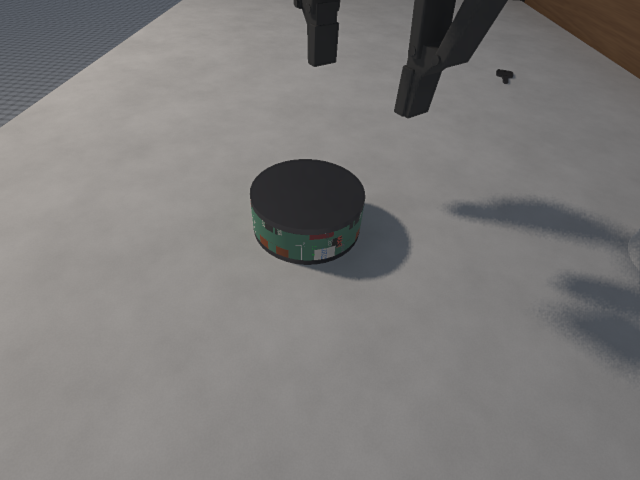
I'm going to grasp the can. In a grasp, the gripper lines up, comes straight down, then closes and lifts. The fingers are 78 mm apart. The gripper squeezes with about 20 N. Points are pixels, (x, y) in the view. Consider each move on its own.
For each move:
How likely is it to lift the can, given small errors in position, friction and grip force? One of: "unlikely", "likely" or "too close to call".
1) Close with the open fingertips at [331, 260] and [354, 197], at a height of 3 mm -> unlikely
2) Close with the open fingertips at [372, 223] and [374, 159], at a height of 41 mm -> unlikely
